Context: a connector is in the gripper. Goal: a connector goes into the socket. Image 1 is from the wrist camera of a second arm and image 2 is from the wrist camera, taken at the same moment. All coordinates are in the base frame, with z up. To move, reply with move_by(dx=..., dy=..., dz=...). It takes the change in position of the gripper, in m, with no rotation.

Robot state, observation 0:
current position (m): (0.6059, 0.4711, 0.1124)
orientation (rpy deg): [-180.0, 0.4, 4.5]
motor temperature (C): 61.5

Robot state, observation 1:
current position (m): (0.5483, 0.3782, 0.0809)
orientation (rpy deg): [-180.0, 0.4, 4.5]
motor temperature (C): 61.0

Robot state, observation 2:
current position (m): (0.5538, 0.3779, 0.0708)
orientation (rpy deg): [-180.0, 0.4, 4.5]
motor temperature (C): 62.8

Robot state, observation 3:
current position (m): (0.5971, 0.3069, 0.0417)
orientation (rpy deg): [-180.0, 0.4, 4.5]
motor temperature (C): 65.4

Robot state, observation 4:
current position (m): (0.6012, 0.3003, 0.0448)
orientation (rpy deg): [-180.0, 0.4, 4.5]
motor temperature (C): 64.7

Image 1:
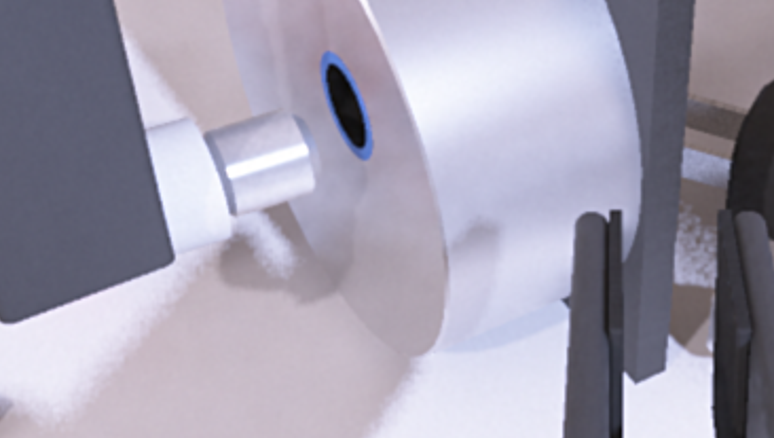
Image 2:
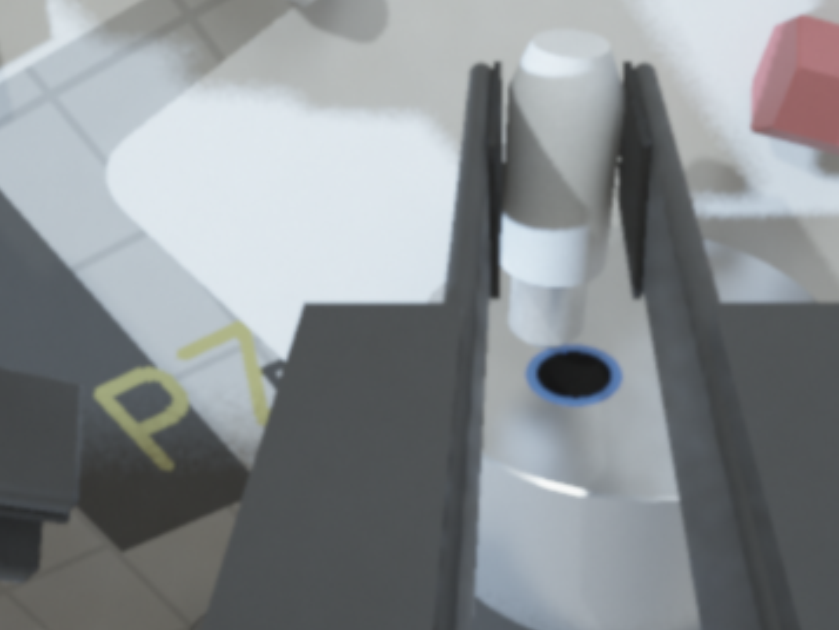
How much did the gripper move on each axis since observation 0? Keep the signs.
(-0.0047, -0.1708, -0.0676)

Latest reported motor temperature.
64.7 C

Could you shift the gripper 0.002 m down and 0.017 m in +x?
move_by(dx=0.0170, dy=0.0000, dz=-0.0020)
